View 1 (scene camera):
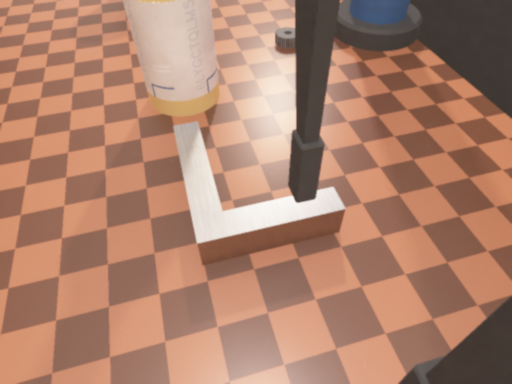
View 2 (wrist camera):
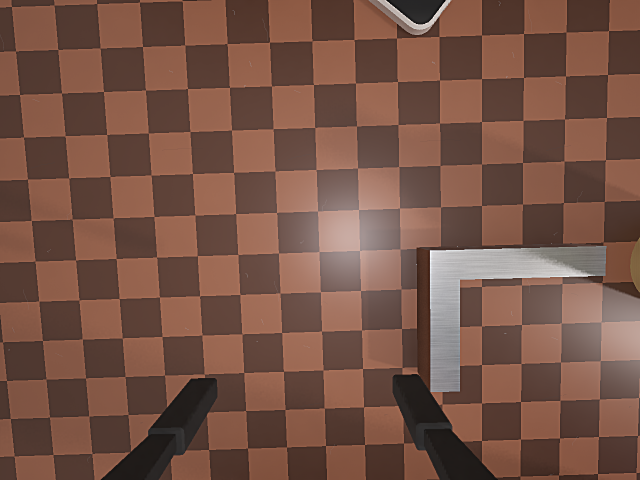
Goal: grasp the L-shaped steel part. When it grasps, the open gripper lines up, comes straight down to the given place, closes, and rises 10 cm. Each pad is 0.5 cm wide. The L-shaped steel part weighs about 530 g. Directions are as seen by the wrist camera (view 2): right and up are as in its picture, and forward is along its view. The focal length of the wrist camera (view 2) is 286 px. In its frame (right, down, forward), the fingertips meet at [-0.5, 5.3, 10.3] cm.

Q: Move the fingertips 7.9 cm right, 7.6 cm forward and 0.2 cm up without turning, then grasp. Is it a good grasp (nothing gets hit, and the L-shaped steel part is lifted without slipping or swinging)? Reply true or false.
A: true

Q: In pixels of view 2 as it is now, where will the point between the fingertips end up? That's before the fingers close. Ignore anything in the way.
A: [438, 321]

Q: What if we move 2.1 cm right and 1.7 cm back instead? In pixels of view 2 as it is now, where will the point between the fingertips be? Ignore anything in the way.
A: [371, 415]

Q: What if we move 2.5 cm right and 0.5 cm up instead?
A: [373, 371]

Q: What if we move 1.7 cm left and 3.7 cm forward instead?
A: [273, 347]

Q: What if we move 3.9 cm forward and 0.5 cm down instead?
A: [308, 356]

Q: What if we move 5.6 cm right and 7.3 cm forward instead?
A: [402, 325]

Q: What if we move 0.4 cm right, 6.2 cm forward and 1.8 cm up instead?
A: [318, 300]

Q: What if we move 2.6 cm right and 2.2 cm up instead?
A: [378, 325]

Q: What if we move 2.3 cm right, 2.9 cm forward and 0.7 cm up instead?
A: [359, 338]
